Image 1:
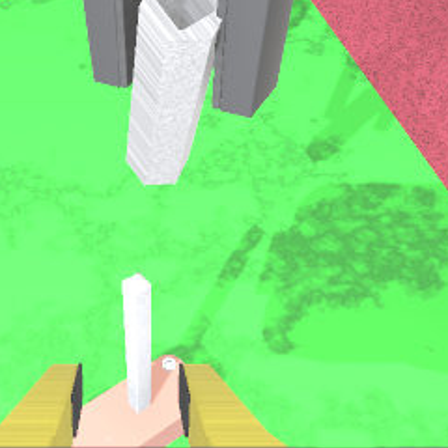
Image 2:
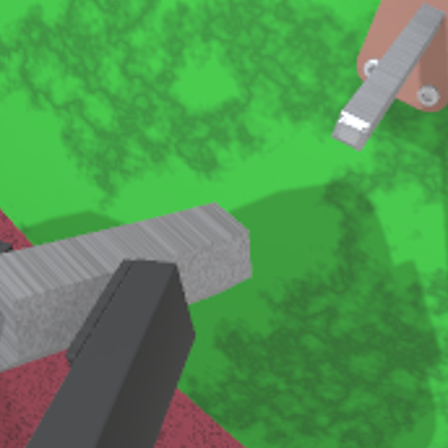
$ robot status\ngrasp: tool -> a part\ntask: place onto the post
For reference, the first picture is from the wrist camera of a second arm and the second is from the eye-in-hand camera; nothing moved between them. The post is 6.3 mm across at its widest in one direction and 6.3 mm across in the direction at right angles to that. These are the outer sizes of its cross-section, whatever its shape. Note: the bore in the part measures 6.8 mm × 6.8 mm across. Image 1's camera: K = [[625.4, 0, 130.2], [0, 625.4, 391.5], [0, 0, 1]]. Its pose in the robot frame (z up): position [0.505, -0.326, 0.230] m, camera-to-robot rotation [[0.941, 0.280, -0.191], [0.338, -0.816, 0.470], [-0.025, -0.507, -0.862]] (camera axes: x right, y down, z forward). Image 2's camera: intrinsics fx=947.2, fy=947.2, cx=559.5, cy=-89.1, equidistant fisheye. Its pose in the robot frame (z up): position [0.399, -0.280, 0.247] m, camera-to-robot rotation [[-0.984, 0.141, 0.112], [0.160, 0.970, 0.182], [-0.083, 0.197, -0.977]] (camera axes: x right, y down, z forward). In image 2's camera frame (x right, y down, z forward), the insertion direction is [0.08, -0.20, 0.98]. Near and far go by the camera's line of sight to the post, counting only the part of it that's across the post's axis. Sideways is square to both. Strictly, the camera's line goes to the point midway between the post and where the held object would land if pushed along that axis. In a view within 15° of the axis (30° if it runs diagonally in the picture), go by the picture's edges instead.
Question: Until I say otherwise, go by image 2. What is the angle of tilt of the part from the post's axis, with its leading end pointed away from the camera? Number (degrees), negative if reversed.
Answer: +5
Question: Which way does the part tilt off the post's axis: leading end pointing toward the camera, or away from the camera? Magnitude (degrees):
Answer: away, 5°
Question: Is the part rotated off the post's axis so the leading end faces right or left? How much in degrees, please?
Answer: right, 21°
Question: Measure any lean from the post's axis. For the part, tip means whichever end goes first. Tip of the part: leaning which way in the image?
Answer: Right
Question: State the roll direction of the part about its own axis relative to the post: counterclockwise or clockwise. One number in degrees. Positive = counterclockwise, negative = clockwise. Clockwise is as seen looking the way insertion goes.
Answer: -1
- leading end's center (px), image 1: x=157, y=159
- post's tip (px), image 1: x=136, y=280
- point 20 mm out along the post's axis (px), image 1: x=135, y=229
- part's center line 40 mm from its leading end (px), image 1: x=181, y=25
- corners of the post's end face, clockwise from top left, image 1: x=124, y=279, x=138, y=270, x=149, y=281, x=134, y=290
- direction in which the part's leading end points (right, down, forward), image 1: [-0.05, 0.16, 0.99]
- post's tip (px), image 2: x=349, y=134
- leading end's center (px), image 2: x=219, y=247
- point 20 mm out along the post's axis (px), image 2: x=316, y=182
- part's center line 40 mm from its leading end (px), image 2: x=11, y=310
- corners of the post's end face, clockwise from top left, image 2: x=341, y=117, x=366, y=129, x=357, y=151, x=332, y=139
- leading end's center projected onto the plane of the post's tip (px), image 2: x=314, y=125
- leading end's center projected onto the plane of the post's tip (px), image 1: x=155, y=292
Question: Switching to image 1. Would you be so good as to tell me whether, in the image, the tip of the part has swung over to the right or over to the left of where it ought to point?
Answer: It has swung 5° over to the left.
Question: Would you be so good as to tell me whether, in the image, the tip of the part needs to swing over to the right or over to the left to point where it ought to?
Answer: It needs to swing 5° over to the right.
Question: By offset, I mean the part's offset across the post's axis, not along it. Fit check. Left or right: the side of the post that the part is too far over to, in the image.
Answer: Right
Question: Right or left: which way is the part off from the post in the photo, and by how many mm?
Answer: Right, 5.3 mm
